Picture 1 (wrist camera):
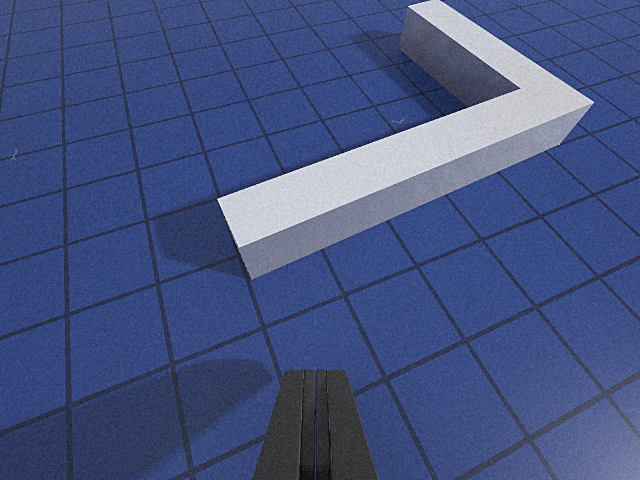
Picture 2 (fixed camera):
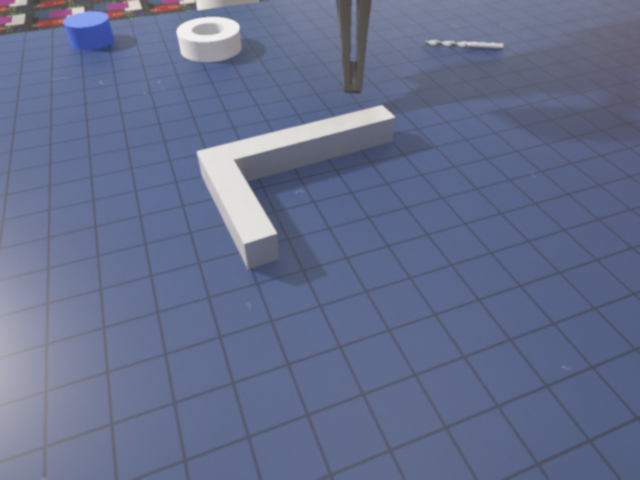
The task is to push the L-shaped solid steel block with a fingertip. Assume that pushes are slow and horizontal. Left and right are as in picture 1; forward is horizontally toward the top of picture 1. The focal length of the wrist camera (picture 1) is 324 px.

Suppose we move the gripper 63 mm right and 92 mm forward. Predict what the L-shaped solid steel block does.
It slides along with almost no turn.

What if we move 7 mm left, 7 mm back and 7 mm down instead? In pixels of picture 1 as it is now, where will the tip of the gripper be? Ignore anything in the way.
(284, 412)

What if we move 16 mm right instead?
(386, 378)

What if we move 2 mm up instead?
(315, 376)

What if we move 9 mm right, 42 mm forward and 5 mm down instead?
(344, 235)

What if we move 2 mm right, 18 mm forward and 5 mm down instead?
(323, 310)
